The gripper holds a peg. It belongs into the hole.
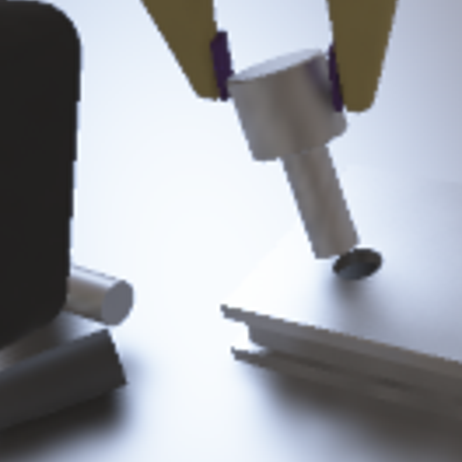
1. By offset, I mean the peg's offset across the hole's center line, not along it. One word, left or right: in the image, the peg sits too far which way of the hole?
left

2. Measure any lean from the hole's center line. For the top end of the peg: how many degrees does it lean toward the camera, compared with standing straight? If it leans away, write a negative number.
-19.9°

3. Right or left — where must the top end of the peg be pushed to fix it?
It must be pushed to the right.
